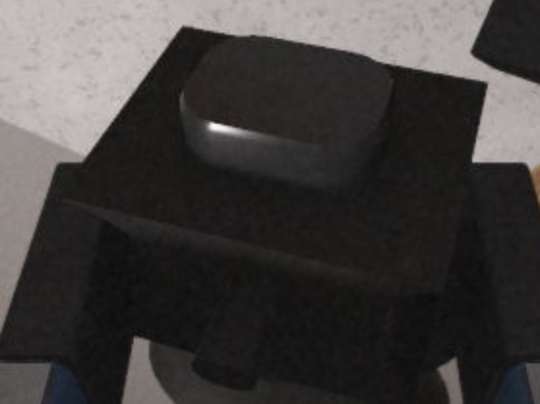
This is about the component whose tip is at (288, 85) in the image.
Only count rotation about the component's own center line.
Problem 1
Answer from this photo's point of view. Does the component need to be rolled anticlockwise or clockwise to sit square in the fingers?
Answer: anticlockwise
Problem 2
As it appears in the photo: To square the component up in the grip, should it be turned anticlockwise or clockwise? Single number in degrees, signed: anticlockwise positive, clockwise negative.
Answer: +17
